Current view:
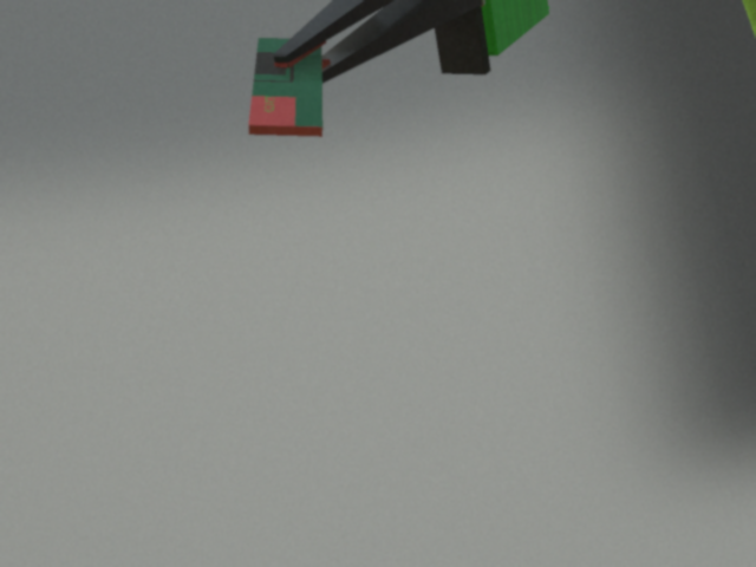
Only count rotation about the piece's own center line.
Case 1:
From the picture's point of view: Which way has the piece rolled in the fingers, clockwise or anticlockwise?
clockwise
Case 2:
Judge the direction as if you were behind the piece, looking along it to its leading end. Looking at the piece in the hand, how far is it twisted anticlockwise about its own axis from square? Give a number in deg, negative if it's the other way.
12.6
